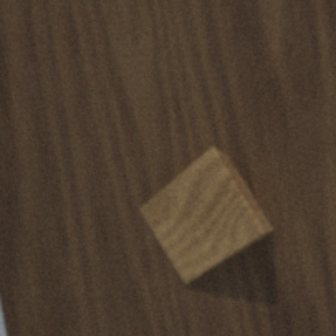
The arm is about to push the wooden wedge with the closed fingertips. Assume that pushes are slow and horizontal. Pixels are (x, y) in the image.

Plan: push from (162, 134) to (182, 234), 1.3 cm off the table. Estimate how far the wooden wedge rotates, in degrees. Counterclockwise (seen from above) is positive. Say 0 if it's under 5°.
41
